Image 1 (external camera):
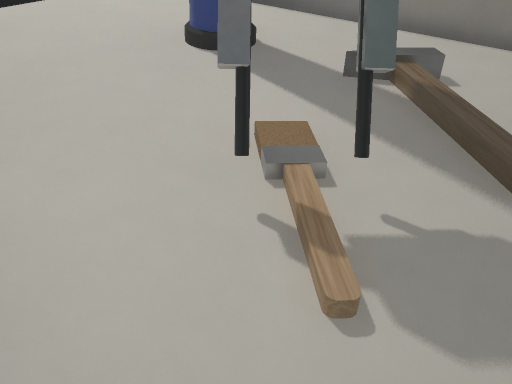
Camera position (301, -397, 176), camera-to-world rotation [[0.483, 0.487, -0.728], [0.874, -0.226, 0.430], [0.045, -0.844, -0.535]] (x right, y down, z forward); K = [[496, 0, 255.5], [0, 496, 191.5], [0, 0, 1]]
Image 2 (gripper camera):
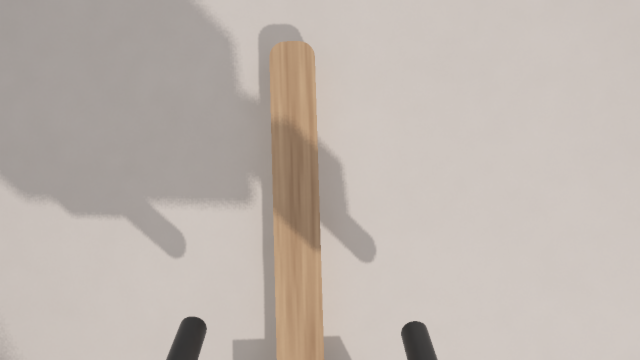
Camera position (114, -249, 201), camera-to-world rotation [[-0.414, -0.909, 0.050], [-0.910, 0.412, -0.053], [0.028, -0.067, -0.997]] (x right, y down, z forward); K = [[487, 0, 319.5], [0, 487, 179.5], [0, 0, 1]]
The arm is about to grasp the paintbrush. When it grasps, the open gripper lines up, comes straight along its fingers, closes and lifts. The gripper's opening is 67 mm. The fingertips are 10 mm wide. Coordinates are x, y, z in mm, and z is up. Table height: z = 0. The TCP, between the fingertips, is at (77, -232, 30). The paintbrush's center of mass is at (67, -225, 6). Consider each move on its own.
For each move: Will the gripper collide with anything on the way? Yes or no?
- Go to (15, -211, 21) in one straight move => No
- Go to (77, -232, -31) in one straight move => Yes
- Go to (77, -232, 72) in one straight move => No
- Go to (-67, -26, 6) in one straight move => Yes
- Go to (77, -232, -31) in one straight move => Yes
